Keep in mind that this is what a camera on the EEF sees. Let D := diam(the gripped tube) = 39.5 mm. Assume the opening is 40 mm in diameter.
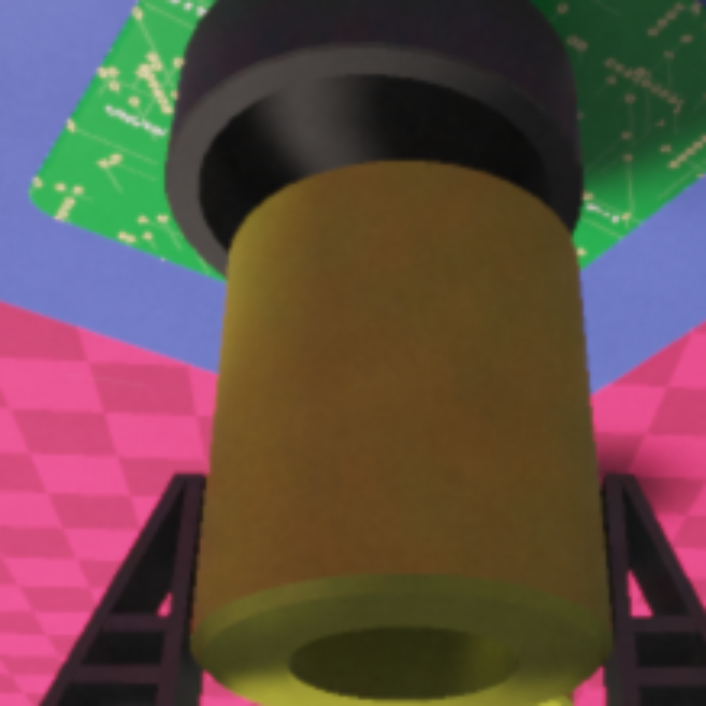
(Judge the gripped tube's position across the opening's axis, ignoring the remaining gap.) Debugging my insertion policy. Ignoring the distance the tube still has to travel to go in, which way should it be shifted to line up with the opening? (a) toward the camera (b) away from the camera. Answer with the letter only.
a

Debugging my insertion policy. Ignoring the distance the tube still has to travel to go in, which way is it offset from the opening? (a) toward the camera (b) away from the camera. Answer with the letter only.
b

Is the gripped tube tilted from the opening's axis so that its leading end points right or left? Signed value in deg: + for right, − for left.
-1
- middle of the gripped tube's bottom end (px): x=405, y=281
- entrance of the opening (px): x=375, y=207
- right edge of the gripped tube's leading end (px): x=577, y=285
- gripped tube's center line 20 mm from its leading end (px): x=404, y=434
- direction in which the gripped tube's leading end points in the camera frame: [-0.01, -0.86, 0.51]
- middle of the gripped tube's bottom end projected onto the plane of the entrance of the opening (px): x=406, y=229
